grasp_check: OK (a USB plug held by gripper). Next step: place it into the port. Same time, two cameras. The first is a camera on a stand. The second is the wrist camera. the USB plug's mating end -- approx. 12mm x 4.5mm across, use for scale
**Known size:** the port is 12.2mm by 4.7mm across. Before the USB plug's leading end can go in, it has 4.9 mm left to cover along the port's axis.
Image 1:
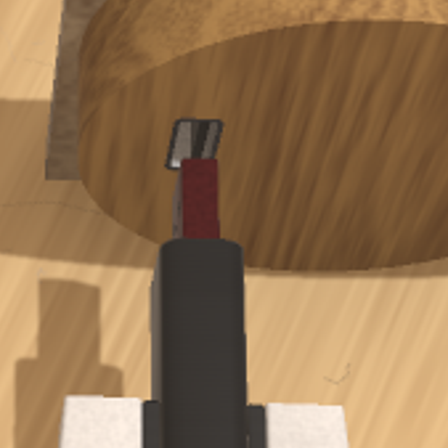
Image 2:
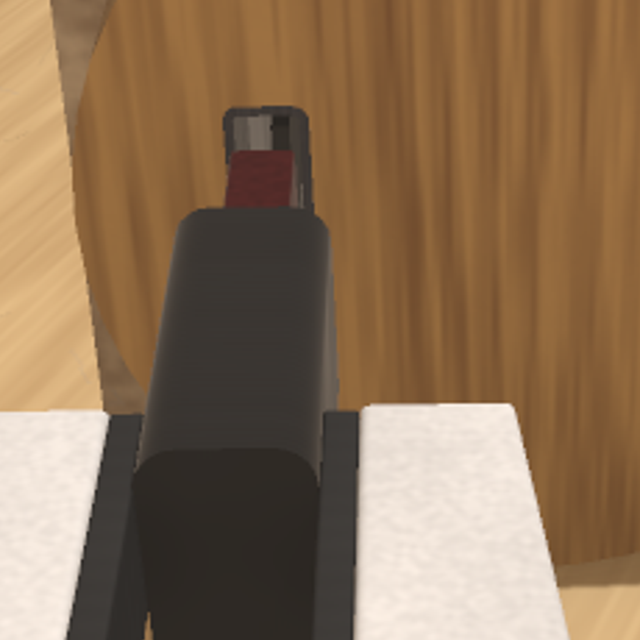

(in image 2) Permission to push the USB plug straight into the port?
Yes. It's lined up and straight, so slide it straight in.
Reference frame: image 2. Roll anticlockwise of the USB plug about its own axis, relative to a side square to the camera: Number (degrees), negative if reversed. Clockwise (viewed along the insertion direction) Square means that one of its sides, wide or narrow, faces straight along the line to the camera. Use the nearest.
9
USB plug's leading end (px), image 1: (194, 179)
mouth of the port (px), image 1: (193, 145)
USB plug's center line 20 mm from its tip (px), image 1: (196, 324)
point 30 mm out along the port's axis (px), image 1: (197, 362)
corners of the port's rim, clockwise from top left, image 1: (180, 121), (218, 122), (206, 168), (170, 167)
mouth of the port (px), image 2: (270, 191)
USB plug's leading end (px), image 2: (268, 224)
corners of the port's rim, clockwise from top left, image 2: (232, 116), (298, 115), (307, 263), (244, 264)
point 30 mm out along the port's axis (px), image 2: (247, 417)
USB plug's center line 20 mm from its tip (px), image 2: (253, 374)
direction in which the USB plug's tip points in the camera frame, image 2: [-0.08, -0.59, 0.80]
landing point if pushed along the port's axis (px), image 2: (271, 192)
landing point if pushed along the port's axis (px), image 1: (193, 145)
